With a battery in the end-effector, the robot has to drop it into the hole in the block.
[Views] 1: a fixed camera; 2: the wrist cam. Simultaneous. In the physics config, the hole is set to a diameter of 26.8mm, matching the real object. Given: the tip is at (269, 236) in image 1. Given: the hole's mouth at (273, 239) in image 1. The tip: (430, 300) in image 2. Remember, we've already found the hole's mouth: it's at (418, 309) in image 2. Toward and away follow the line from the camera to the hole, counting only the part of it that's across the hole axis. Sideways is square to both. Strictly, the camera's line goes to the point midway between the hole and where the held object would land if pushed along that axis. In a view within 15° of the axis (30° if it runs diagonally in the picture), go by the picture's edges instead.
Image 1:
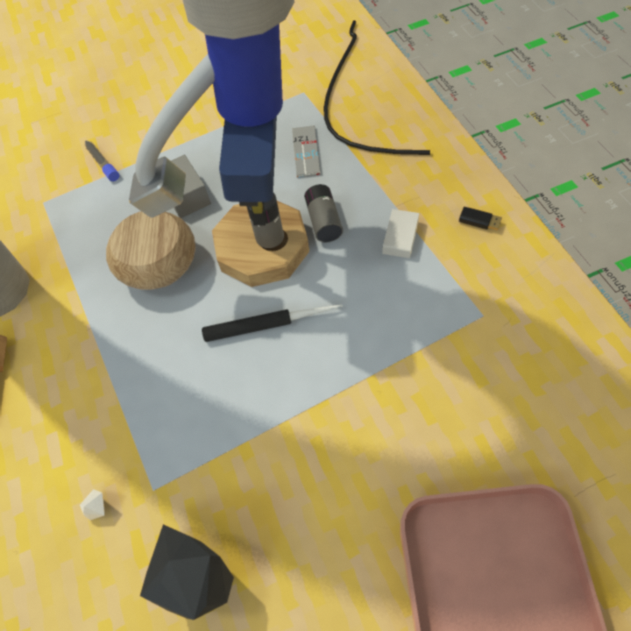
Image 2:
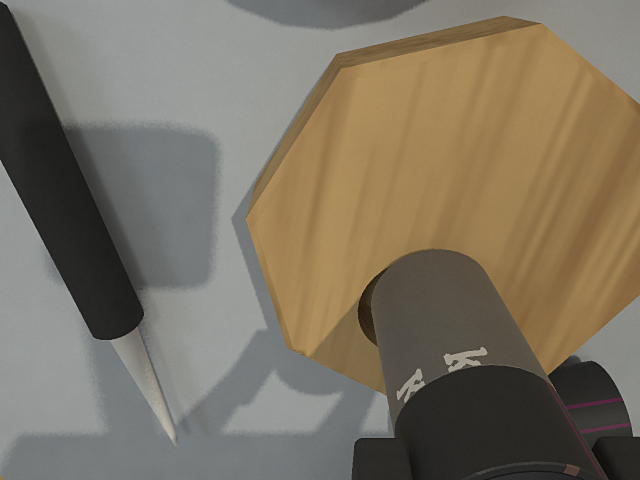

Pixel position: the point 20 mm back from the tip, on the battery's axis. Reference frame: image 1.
(266, 222)
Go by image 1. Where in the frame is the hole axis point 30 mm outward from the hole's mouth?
(268, 217)
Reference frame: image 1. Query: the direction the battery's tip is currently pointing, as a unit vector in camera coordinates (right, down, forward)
[0.08, 0.50, 0.86]
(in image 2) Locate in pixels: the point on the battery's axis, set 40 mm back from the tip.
(490, 463)
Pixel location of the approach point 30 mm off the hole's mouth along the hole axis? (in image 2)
(452, 417)
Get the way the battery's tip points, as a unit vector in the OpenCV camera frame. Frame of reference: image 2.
[-0.02, -0.48, 0.88]
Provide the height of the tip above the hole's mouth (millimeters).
1.1 mm
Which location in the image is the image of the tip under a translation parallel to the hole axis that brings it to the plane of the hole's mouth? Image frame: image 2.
(429, 297)
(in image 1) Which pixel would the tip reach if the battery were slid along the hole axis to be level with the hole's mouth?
(269, 237)
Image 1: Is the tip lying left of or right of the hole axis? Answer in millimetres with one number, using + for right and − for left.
-2.7
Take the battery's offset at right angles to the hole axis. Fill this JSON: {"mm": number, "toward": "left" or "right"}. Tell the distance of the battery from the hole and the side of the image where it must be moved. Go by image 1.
{"mm": 2.7, "toward": "right"}
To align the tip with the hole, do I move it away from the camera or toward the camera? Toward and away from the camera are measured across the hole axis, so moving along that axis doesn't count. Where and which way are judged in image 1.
toward
